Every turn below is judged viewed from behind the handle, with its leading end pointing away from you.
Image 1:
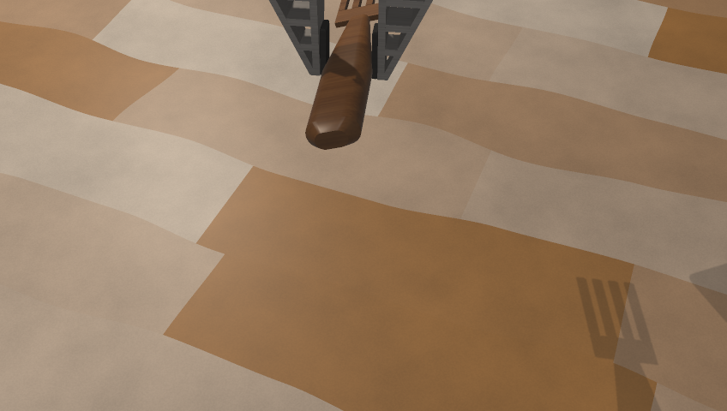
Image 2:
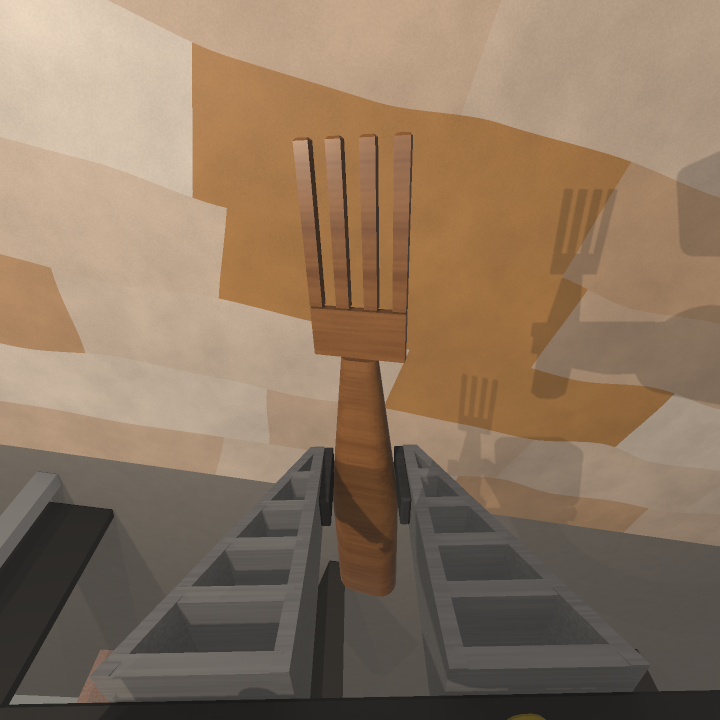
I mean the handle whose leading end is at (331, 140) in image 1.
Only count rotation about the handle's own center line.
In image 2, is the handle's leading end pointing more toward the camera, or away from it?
away
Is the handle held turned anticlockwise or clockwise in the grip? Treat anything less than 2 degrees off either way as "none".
clockwise
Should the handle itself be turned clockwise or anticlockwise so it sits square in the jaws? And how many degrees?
15.8 degrees anticlockwise
